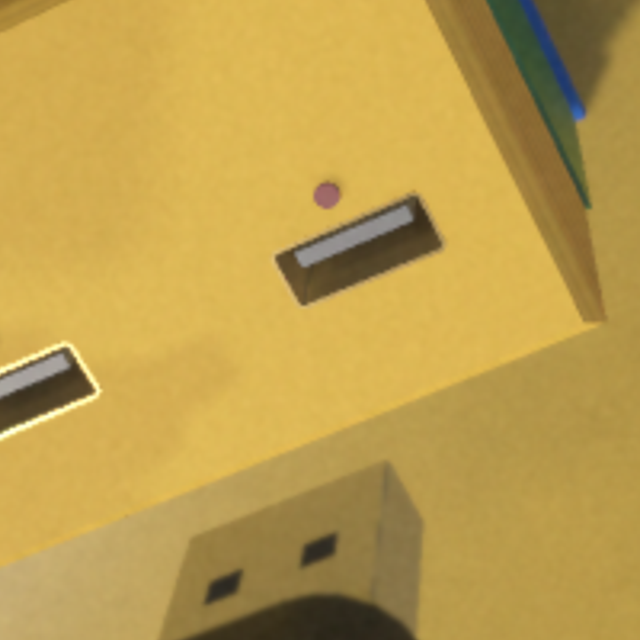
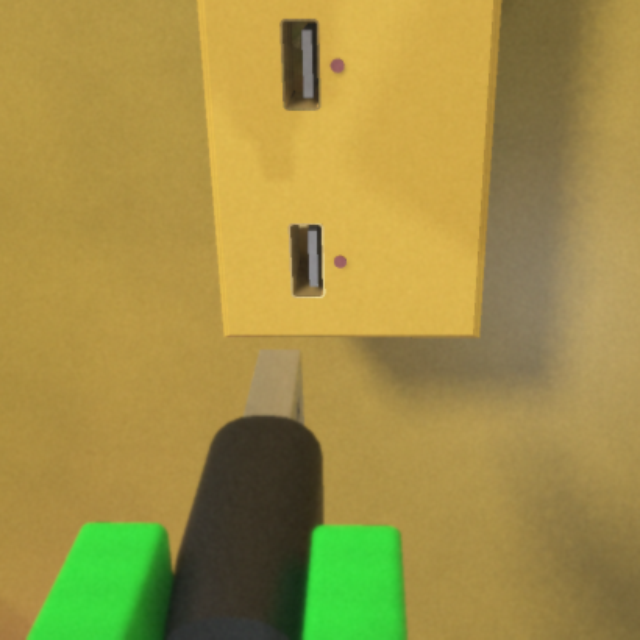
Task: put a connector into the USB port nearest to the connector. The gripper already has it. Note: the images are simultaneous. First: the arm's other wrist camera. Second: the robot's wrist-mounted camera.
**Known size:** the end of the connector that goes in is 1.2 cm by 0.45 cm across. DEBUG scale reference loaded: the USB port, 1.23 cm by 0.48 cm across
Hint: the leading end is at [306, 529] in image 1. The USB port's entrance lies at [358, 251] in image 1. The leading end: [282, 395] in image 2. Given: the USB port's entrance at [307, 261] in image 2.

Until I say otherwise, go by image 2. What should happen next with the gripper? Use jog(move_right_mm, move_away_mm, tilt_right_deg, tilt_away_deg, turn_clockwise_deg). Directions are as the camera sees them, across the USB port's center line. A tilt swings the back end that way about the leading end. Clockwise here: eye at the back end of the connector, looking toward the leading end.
jog(0.0, 0.0, 0, 0, 0)

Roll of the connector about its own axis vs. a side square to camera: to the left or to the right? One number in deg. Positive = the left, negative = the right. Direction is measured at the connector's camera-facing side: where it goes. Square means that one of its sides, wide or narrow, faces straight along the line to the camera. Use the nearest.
10
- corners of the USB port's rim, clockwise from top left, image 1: [272, 256], [416, 193], [444, 246], [301, 306]
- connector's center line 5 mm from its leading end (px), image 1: [294, 593]
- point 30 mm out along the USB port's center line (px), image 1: [312, 497]
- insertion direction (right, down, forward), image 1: [0.02, -0.31, 0.95]
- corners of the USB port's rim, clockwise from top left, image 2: [290, 224], [321, 224], [323, 296], [293, 296]
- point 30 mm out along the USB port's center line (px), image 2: [285, 380]
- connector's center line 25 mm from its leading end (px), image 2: [245, 618]
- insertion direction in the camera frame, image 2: [0.01, -0.32, 0.95]
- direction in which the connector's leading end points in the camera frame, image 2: [0.01, -0.32, 0.95]
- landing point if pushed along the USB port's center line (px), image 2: [306, 261]
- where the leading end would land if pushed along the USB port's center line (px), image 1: [358, 251]
